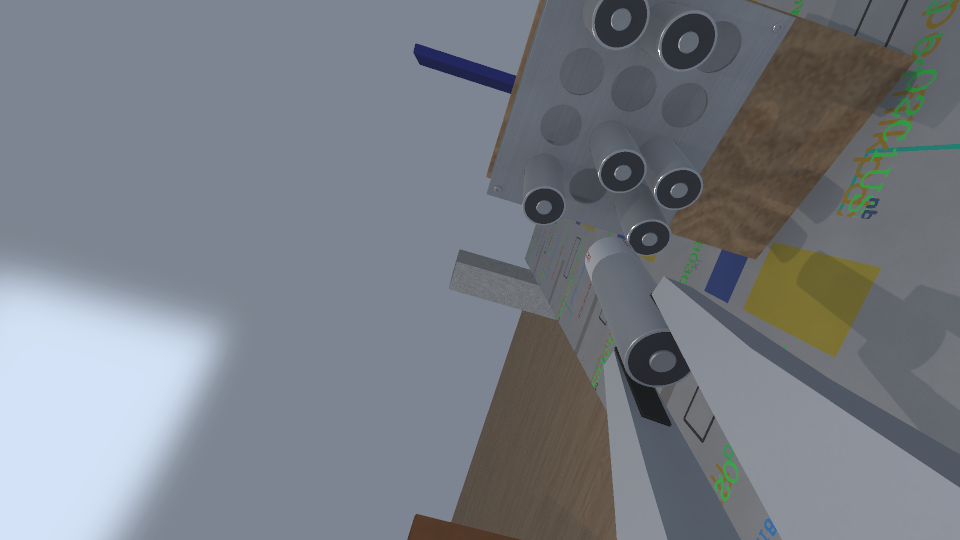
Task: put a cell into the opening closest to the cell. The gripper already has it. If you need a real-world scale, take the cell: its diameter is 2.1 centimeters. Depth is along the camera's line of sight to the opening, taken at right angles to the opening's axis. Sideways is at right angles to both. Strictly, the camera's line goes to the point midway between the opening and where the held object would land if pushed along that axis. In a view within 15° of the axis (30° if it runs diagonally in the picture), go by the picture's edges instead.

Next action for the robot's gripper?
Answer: Tilt the cell's rear end 5.9° to the left and 7.4° away from the viewer, pivoting on its leading end. Move the cell 1.5 mm to the left and 1.9 mm toward the viewer. Then push it straight in.
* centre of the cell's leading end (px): [609, 259]
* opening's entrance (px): [588, 186]
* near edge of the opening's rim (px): [584, 169]
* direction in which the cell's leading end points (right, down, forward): [0.05, -0.44, 0.90]
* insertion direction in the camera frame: [0.11, -0.57, 0.82]
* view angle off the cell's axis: 27.5°
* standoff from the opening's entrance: 73.2 mm
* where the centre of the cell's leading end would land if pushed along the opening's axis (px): [591, 188]
